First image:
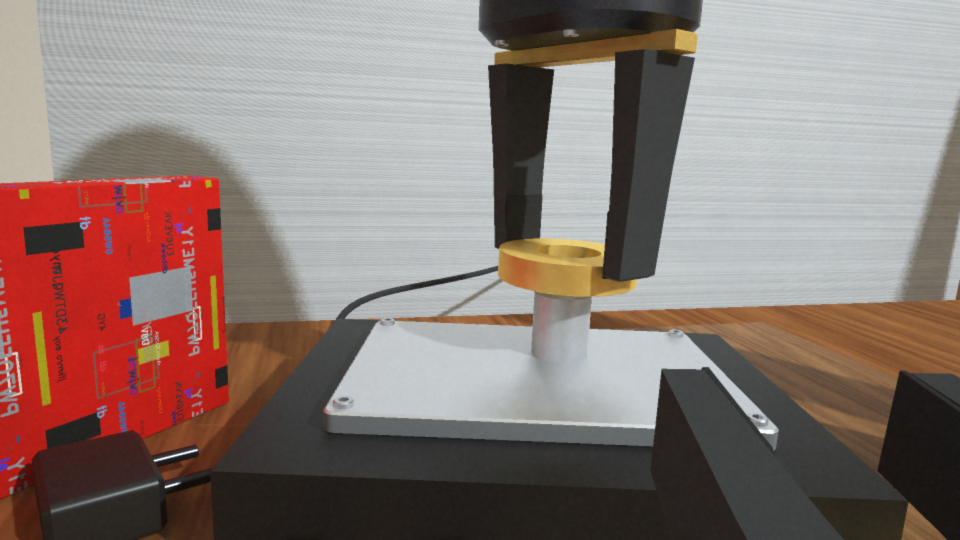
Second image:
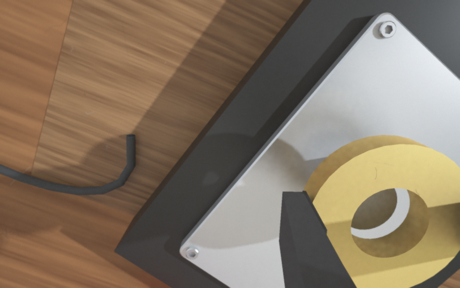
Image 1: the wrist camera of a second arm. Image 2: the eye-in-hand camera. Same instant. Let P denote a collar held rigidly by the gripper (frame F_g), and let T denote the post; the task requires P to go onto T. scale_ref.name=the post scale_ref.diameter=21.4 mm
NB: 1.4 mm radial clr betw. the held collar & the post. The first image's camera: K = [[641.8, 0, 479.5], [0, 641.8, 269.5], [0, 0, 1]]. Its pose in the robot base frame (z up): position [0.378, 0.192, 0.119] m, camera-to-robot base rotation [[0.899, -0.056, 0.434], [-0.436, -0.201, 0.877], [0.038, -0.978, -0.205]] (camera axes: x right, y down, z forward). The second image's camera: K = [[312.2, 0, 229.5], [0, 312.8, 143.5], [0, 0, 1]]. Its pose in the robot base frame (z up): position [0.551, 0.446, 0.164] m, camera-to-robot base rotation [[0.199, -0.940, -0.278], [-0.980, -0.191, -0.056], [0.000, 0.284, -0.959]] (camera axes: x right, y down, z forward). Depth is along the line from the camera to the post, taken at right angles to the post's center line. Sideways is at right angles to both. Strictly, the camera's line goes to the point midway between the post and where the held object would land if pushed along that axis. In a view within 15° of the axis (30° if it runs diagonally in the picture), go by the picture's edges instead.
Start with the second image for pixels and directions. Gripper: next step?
It's lined up and straight, so push it straight on.
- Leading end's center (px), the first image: (566, 278)
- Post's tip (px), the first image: (563, 292)
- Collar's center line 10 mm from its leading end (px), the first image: (568, 252)
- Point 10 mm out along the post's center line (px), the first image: (564, 266)
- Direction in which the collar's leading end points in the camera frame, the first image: [-0.05, 0.97, 0.22]
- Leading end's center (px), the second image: (374, 207)
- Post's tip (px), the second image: (367, 203)
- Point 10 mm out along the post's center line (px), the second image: (379, 217)
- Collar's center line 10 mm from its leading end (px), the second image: (389, 223)
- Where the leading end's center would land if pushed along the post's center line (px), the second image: (367, 200)
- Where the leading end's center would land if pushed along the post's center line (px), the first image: (565, 292)

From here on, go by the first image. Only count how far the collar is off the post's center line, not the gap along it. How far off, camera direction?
1 mm too far from the camera.

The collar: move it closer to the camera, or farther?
Closer
